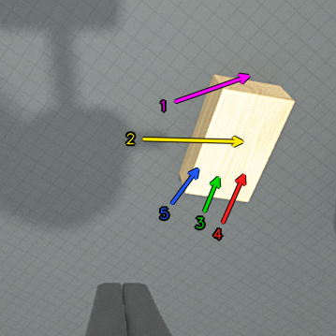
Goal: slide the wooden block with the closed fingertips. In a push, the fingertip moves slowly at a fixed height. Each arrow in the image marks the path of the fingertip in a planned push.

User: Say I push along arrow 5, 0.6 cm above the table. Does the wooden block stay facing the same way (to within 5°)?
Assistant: Yes
